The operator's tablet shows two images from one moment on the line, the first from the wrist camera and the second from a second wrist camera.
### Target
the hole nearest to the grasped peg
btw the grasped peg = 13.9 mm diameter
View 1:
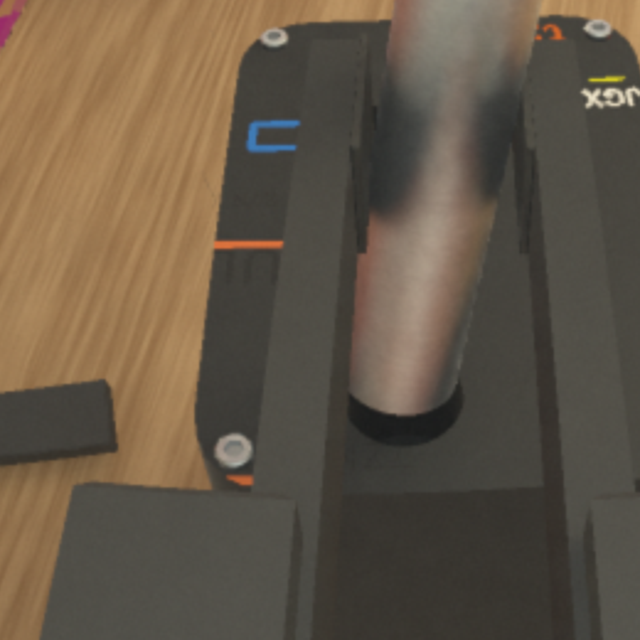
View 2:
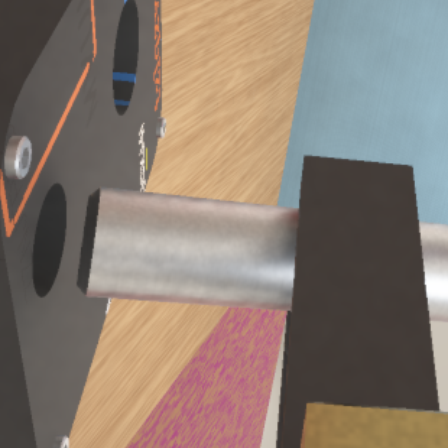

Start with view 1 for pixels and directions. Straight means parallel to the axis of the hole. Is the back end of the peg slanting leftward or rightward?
It slants rightward.

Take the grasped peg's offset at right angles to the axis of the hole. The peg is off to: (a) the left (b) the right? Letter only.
a

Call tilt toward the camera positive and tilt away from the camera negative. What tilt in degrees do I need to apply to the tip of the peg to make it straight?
-9°

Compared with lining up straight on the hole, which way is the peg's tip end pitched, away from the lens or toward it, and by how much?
Toward the lens, 9°

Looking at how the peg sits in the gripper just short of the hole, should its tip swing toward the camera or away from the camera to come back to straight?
Its tip should swing 9° away from the camera.
